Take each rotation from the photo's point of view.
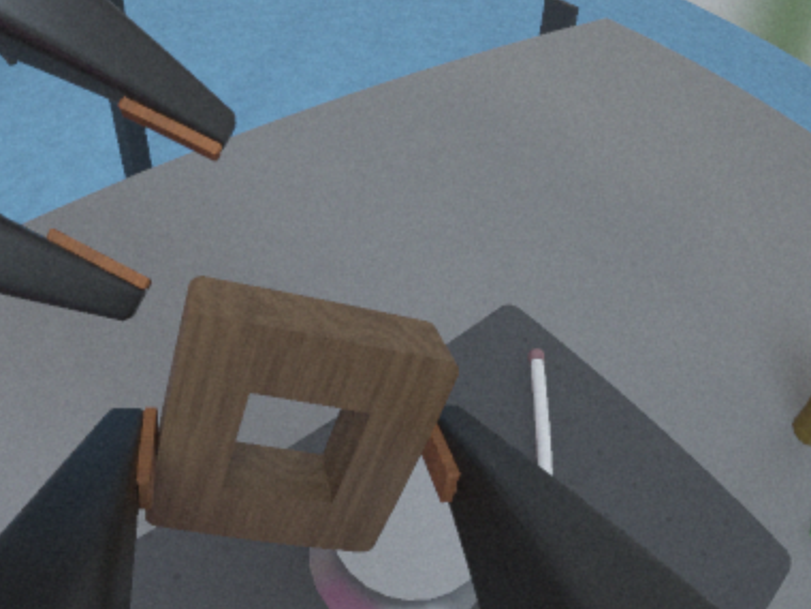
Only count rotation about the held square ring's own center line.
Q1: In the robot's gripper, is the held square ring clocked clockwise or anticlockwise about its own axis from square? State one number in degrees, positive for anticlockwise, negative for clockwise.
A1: -11.6
